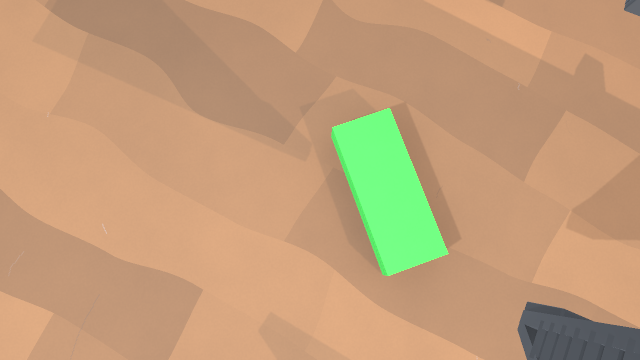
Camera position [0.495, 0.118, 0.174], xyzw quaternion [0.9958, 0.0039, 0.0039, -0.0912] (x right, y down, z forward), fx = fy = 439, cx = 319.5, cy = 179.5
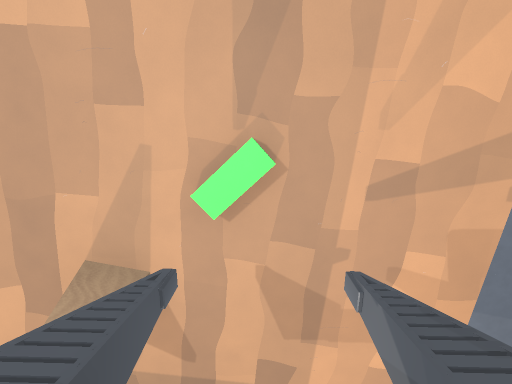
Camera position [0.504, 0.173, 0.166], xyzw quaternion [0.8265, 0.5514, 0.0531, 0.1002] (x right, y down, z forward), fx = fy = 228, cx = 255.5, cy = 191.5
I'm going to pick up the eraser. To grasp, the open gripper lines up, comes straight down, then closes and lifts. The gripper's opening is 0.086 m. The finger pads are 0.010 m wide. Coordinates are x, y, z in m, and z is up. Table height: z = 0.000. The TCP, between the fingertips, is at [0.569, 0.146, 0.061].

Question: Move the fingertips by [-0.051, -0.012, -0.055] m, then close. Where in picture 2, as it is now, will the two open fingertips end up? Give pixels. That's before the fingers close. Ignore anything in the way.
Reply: [157, 178] and [277, 179]

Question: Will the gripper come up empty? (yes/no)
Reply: no

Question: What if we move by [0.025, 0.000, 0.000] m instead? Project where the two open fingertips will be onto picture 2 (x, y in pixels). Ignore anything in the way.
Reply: [198, 315] and [359, 318]
